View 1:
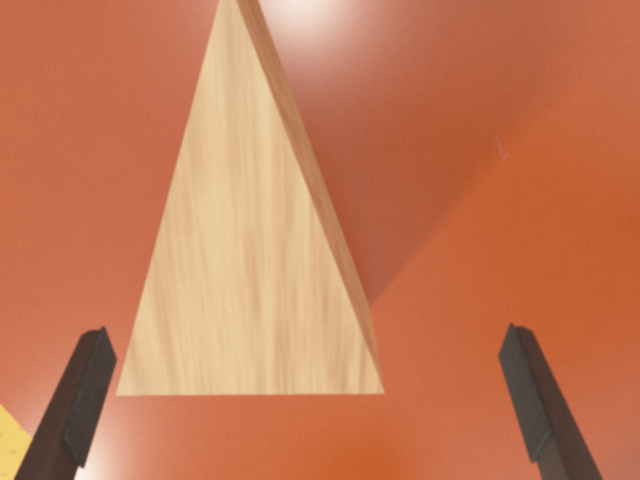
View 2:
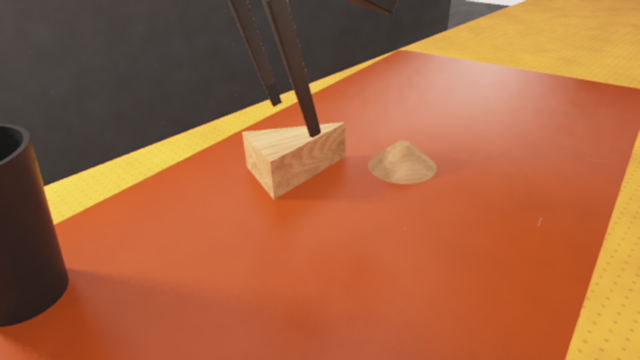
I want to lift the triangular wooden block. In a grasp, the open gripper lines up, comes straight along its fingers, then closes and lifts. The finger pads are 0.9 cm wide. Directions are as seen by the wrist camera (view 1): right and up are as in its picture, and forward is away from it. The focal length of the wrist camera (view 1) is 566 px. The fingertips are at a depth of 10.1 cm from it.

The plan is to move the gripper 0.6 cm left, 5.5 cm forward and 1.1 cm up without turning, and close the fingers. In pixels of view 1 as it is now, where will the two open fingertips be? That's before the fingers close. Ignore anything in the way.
[164, 265] and [417, 264]

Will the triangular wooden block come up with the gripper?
No

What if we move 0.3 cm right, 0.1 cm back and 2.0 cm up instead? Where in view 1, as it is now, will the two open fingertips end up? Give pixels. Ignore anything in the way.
[128, 228] and [522, 227]

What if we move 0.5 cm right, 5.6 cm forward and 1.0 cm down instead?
[203, 341] and [455, 339]

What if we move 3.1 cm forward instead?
[160, 318] and [460, 316]
